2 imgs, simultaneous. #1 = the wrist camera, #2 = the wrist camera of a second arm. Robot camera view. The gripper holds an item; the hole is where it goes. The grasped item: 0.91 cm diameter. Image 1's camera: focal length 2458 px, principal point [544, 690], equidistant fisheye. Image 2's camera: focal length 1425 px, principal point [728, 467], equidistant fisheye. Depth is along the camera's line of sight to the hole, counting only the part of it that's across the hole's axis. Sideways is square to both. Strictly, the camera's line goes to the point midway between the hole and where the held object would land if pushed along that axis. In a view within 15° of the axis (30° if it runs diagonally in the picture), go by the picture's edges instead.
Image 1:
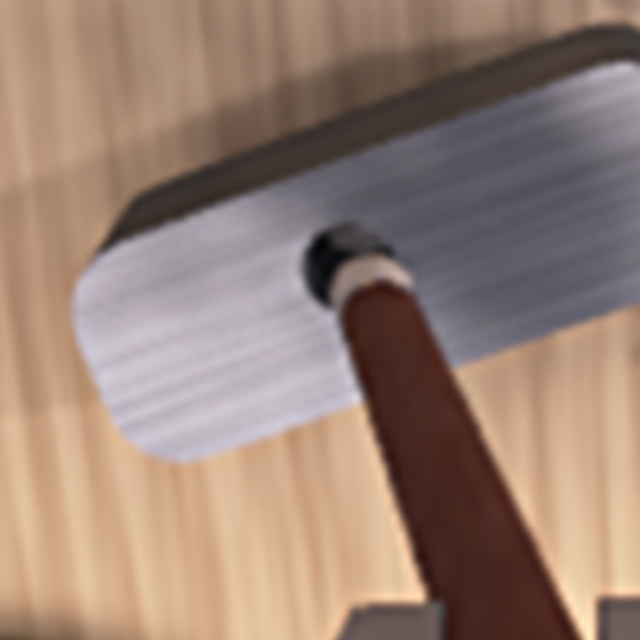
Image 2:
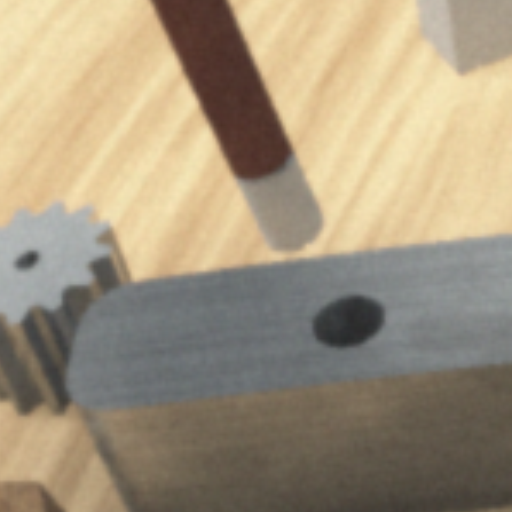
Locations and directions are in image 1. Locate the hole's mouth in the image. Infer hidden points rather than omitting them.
[348, 268]
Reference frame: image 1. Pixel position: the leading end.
[370, 293]
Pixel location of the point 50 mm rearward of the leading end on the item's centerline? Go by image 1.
[412, 398]
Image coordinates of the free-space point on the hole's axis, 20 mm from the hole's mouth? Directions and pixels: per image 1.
[338, 313]
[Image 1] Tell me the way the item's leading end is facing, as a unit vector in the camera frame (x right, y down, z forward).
[-0.15, -0.35, 0.93]
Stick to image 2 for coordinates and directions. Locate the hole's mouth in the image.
[348, 321]
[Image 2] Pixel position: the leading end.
[297, 235]
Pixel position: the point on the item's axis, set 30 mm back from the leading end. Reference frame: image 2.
[221, 70]
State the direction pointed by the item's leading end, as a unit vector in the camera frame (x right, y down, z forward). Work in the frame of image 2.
[0.14, 0.61, 0.78]
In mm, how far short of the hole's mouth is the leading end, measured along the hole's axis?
18.2 mm
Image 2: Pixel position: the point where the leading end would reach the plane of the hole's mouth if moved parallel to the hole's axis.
[323, 326]
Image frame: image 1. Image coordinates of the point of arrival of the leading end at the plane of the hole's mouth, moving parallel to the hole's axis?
[377, 254]
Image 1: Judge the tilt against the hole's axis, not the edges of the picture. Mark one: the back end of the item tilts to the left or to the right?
right
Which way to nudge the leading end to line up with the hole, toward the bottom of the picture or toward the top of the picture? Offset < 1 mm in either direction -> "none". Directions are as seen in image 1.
Down
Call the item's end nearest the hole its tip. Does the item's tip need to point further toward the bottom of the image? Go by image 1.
No
